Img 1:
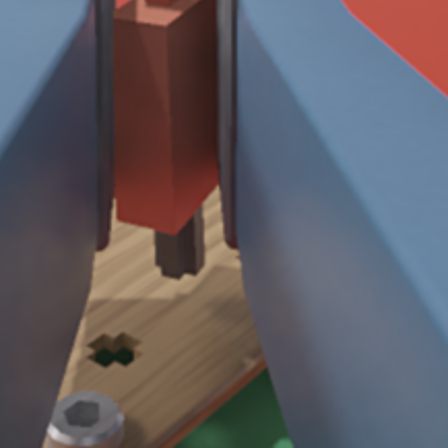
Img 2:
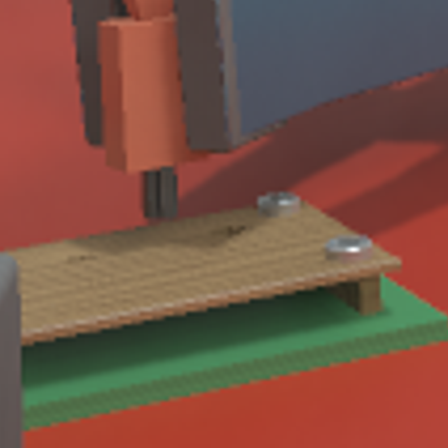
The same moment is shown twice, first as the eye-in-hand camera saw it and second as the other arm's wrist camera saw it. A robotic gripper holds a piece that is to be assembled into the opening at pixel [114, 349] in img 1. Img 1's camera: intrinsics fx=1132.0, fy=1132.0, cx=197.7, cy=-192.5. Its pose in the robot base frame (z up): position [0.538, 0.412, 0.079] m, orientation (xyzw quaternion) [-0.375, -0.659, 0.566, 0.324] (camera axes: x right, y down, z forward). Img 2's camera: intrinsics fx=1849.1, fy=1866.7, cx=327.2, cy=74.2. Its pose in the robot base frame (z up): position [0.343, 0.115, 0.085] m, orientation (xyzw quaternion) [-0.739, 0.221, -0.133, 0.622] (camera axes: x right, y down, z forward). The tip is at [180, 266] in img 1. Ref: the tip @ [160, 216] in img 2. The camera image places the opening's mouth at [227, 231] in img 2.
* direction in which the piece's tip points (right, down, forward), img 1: [0.04, 0.98, 0.18]
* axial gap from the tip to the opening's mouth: 4.0 mm
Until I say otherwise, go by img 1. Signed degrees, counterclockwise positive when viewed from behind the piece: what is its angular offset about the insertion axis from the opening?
+13
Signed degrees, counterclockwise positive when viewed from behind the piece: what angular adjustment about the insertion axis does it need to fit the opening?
-13
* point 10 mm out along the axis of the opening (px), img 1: [113, 252]
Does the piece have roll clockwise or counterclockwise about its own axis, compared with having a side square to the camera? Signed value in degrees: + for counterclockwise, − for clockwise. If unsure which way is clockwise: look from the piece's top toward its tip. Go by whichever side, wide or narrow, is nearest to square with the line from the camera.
-28
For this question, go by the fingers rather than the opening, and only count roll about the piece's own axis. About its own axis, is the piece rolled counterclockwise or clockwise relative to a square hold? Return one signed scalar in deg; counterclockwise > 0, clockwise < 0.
-27
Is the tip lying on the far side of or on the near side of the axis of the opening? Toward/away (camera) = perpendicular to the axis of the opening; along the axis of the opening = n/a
far side
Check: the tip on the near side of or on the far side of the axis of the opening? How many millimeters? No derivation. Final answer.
far side, 7.5 mm
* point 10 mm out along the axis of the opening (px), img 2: [221, 165]
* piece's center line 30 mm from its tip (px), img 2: [150, 11]
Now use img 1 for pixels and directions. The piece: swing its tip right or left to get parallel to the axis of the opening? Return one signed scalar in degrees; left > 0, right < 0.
2
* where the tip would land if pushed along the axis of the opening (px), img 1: [180, 302]
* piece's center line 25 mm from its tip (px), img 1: [170, 34]
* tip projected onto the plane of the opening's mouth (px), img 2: [163, 243]
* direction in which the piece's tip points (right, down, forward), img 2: [0.03, 0.98, 0.18]
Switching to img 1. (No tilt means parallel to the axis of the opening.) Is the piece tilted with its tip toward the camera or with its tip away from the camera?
It's tilted 2° with its tip away from the camera.
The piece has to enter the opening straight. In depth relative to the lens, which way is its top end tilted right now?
Toward the lens
